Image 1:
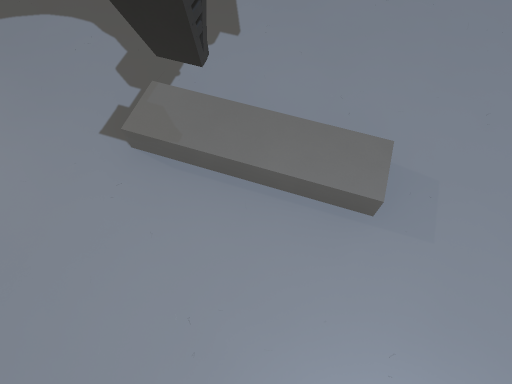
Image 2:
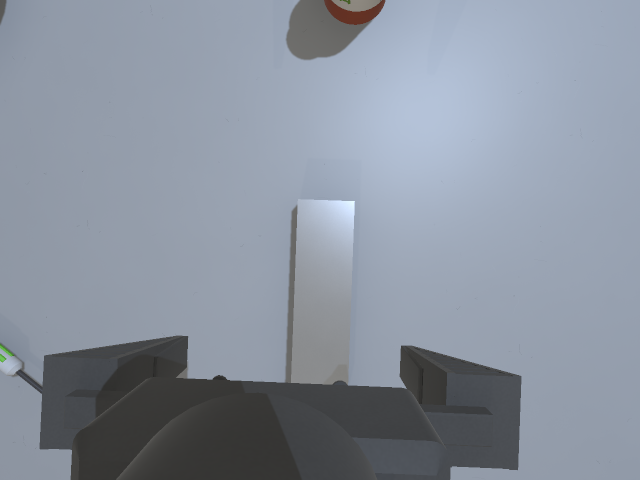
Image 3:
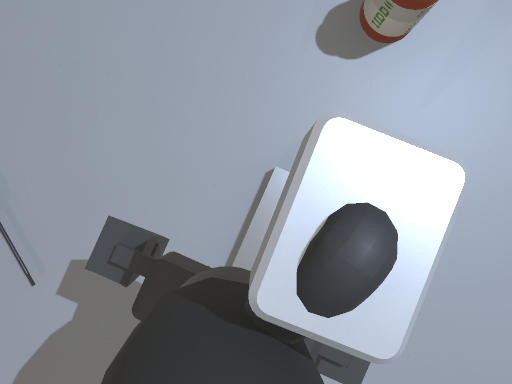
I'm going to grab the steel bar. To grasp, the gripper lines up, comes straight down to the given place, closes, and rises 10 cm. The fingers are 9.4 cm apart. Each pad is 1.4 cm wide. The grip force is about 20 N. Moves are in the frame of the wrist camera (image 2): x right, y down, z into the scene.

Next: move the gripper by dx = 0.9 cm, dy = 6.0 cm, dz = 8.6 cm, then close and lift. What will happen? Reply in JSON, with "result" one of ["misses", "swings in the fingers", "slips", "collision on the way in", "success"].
{"result": "swings in the fingers"}
